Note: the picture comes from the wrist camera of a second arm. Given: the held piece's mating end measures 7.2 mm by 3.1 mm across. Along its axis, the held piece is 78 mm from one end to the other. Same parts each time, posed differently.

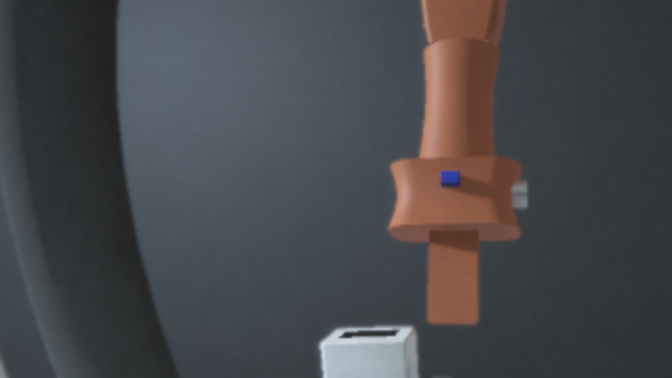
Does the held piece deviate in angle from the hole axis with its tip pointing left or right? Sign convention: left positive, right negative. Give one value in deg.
4
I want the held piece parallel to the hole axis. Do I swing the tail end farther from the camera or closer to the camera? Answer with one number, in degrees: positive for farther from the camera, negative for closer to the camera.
-17
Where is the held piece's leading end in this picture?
(452, 323)

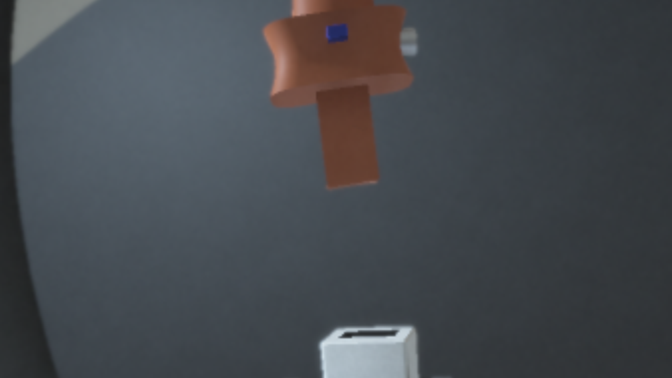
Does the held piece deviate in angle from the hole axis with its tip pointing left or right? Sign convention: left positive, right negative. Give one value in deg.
-6
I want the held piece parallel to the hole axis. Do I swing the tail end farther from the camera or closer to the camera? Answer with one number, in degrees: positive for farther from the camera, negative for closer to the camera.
-4
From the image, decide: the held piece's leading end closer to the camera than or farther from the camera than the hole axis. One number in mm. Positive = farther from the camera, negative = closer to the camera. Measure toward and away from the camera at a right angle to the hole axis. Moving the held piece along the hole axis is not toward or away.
-3.2
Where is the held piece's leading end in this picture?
(353, 184)

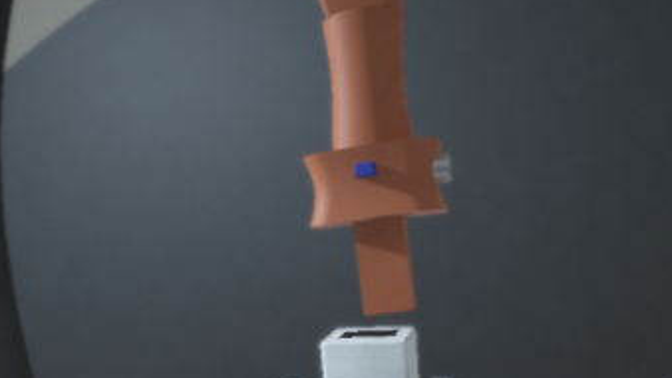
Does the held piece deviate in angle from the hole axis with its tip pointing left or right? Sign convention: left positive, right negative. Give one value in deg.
-4
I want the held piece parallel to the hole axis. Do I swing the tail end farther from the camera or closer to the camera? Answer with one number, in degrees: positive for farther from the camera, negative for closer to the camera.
-6
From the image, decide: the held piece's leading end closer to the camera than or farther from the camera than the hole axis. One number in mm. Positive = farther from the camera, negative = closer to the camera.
-0.8
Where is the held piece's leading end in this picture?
(389, 311)

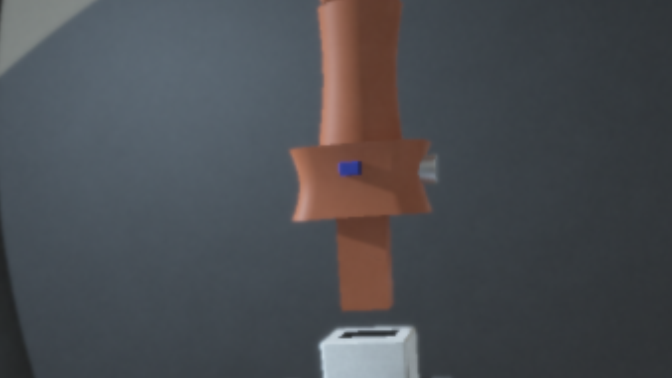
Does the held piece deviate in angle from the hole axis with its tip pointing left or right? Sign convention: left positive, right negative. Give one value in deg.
0
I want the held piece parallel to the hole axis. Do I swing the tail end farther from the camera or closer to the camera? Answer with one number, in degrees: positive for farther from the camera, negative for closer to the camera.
0
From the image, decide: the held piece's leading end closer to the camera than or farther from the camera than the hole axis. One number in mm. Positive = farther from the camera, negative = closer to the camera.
0.0
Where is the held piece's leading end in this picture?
(367, 308)

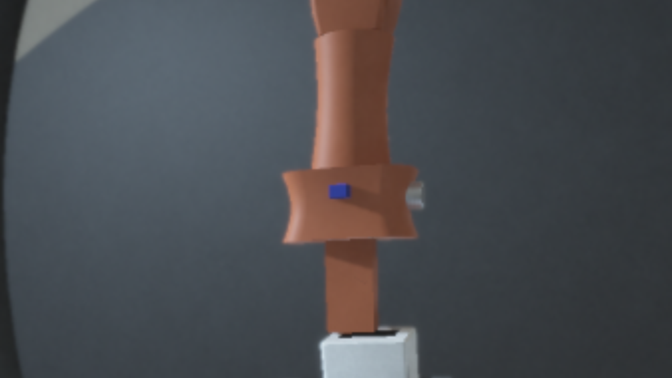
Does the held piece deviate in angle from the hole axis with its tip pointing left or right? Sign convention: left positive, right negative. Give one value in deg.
2
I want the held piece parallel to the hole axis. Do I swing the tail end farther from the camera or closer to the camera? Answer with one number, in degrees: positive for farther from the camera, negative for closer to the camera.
-6
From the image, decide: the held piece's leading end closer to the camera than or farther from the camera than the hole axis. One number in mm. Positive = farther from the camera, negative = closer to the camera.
0.9
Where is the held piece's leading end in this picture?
(353, 331)

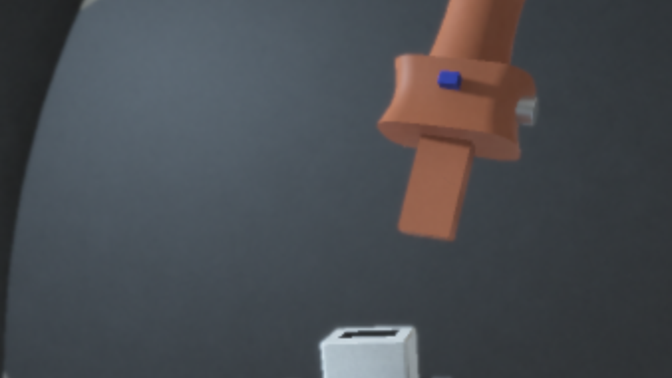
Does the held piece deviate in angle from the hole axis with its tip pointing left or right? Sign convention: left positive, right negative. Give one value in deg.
15
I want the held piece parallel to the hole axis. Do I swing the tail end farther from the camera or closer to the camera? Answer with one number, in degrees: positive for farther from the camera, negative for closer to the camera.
-12
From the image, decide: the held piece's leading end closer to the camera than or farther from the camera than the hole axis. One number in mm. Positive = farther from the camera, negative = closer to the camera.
-6.7
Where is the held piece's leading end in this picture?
(425, 235)

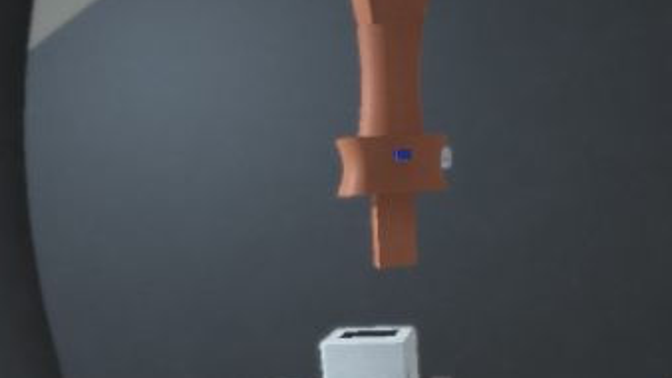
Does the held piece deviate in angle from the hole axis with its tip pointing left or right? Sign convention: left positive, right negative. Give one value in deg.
0
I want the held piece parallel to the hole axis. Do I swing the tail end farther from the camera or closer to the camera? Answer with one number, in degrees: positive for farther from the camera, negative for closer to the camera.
1
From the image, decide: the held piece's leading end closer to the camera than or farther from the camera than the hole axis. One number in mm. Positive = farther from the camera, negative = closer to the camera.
26.1
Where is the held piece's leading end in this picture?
(395, 265)

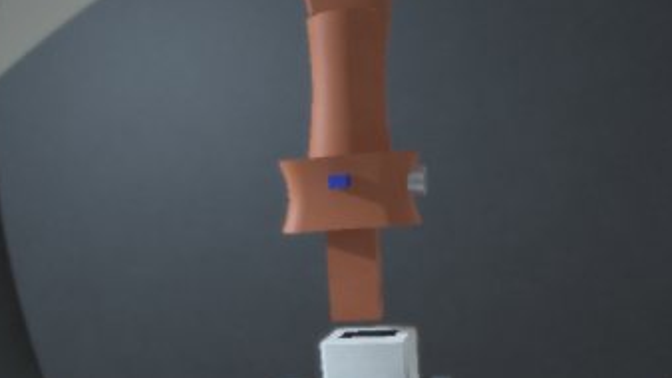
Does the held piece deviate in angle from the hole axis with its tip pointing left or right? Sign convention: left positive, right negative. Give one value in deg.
0
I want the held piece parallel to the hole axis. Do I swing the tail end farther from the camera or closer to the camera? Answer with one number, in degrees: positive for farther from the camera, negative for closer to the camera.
0
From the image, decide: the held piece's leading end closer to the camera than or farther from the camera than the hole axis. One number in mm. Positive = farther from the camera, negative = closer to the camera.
0.4
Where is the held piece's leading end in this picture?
(357, 318)
